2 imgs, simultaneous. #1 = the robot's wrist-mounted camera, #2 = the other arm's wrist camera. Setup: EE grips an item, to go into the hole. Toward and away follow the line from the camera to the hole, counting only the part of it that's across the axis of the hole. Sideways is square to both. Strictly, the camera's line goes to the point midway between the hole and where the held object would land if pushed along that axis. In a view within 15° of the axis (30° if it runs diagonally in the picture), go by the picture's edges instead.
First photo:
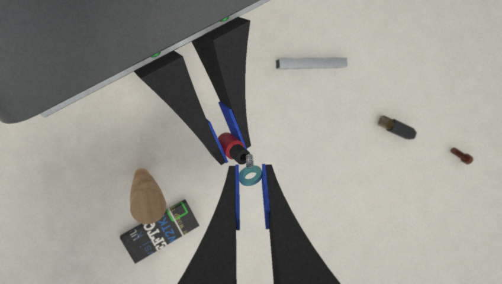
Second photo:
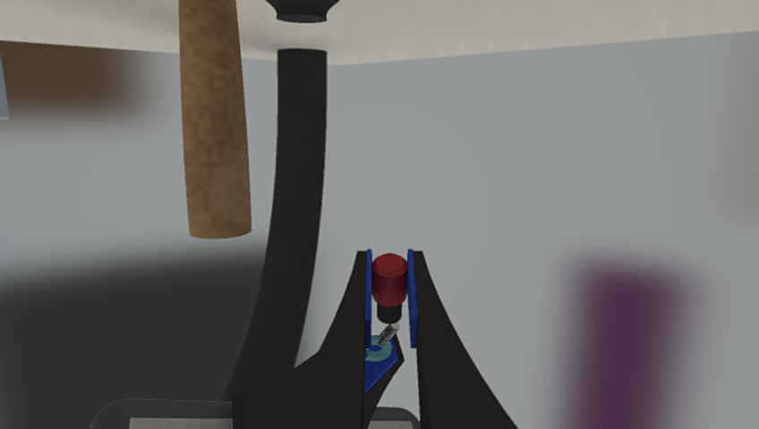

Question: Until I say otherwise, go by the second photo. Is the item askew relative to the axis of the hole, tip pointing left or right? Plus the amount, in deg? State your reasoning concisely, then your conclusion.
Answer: Tip at (395, 325)
10 mm back along its center line: (380, 341)
If it were straight, that would be at (394, 344)
The difference has a component of 14.0 px left
At about 2.77 px/mm, that's 14.0 / 2.77 = 5.1 mm
Its tail end leans asin(5.1 / 10) = 31° that way, so its tip points right
Final answer: 31 degrees right

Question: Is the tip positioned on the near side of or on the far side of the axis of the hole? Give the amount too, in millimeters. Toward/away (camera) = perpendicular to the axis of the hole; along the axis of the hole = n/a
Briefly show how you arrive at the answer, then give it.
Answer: The second photo: tip at (395, 325), hole at (389, 314)
The first photo: tip at (249, 156), hole at (243, 157)
Let g be the gap along the axis, d the offset away from the second photo's camera, and s the offset to the right in the second photo
s ≈ 2.2 mm
In the second photo it looks 3.5 mm out along the axis: 0.7 g - 0.72 d + 0.01 s = 3.5
In the first photo it looks 2.2 mm out along the axis: 0.64 g + 0.73 d + 0.24 s = 2.2
Solving: g = 3.9 mm, d = -1.1 mm
Final answer: 1.1 mm to the near side

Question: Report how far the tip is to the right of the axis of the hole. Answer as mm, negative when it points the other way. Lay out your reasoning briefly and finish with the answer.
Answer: Tip at (395, 325), hole at (389, 314)
Gap along the axis ≈ 3.9 mm
Pushed straight in, it lands at (395, 317)
Its miss has a component of 6.3 px right
Scale that way ≈ 2.89 px/mm
Offset = 6.3 / 2.89 = 2.2 mm
Final answer: 2.2
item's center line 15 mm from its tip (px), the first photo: (250, 176)
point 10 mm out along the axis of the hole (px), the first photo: (252, 165)
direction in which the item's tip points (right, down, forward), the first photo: [-0.04, -0.62, 0.79]
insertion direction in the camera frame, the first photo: [-0.50, -0.38, 0.77]
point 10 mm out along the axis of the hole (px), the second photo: (388, 334)
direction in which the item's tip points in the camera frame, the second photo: [0.50, -0.69, -0.51]
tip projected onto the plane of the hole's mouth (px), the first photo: (246, 153)

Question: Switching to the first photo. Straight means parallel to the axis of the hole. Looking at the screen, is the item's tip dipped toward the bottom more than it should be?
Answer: No

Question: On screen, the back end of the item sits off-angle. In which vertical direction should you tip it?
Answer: Up

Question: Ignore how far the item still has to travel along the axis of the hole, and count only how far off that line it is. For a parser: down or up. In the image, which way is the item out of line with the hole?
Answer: up

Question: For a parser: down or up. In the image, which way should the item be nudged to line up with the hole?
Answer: down
